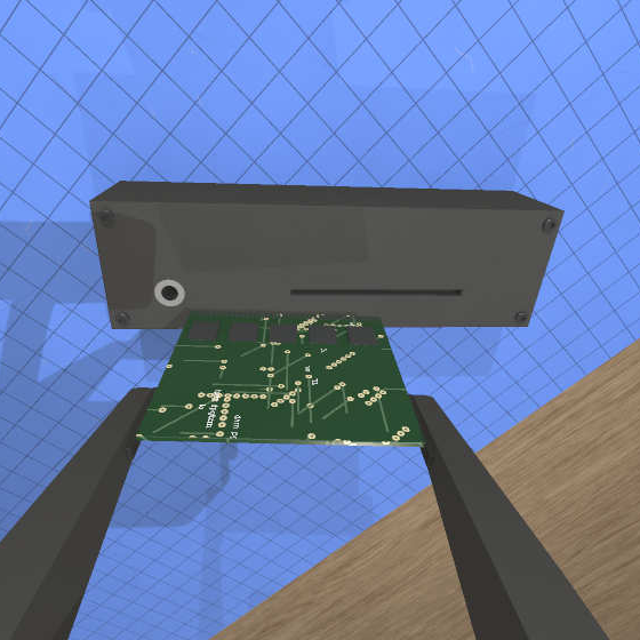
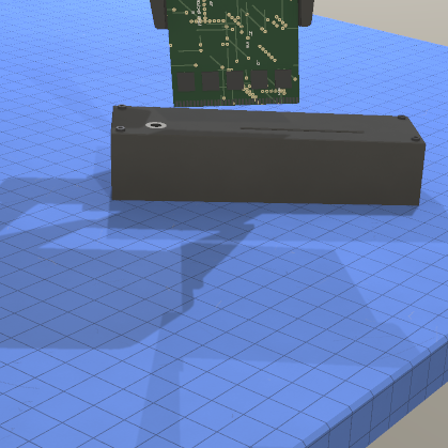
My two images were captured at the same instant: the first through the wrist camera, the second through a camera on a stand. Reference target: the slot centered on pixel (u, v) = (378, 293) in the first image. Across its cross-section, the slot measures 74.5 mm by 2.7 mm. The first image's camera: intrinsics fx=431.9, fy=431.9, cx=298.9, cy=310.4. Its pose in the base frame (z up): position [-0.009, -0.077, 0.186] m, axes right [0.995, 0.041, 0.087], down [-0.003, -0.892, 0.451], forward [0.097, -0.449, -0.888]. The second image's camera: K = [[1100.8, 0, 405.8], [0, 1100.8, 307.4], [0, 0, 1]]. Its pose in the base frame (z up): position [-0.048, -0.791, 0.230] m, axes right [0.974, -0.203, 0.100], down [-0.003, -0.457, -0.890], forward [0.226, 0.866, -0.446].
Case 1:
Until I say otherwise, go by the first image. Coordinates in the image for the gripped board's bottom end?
(286, 315)
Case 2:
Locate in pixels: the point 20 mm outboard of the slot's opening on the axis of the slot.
(391, 314)
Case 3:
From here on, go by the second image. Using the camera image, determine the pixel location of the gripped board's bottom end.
(237, 105)
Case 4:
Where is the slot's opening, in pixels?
(302, 130)
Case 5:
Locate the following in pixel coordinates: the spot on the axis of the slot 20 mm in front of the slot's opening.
(304, 98)
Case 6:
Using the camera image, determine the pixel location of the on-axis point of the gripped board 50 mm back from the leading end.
(233, 20)
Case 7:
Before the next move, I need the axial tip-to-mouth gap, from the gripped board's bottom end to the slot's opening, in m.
0.0148 m
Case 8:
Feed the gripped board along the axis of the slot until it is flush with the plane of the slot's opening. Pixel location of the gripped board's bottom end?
(236, 129)
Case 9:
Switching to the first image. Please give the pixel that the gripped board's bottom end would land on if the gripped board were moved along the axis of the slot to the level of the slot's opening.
(284, 299)
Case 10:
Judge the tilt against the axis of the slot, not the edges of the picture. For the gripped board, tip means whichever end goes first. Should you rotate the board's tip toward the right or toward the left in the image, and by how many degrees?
Toward the left, 5°
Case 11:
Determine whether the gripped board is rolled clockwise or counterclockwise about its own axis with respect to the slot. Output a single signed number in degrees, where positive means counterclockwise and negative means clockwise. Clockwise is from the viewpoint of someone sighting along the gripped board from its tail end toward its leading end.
0
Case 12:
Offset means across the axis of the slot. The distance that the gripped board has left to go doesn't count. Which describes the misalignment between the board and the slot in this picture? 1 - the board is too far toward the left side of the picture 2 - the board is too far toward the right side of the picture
1
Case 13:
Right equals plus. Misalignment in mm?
-38.1 mm
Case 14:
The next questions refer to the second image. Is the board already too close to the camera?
Yes
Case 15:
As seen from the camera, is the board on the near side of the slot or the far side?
near
